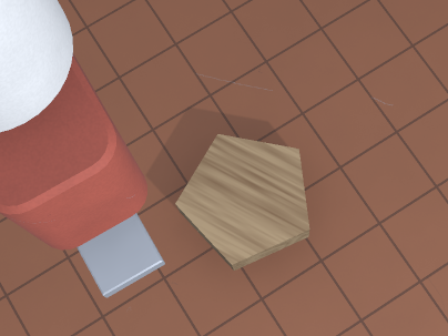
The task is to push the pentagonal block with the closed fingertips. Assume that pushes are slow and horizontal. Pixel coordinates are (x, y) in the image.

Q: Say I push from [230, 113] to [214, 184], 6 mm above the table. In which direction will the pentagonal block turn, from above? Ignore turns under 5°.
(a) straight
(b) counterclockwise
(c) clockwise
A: b
